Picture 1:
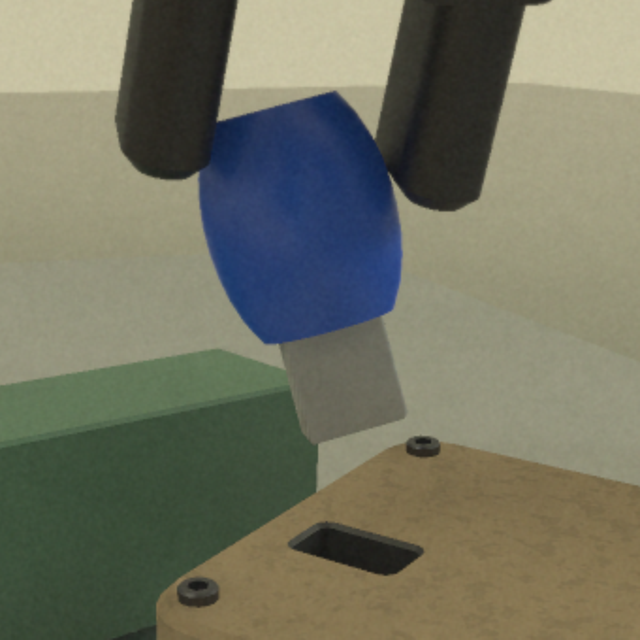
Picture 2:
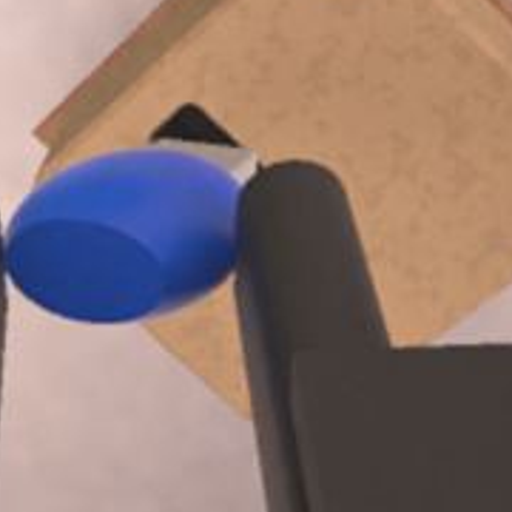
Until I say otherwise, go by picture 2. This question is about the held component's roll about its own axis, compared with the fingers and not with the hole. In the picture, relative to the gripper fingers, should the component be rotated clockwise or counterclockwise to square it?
It should be rotated counterclockwise.

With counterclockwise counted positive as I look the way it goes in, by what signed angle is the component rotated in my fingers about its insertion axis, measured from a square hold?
-4°

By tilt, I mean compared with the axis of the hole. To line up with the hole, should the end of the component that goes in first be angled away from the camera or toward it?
toward

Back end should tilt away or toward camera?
away

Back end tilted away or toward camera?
toward

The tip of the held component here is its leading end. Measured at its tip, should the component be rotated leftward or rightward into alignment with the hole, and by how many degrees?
Leftward, 14°

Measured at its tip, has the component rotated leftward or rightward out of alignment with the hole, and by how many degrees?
Rightward, 14°

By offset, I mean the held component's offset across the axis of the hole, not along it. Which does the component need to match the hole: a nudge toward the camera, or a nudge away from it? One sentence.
It needs a nudge away from the camera.

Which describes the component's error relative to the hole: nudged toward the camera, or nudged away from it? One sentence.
It's nudged toward the camera.

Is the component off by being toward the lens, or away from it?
Toward the lens, 4.7 mm.

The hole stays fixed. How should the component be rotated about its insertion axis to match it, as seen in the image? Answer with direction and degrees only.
clockwise 44 degrees
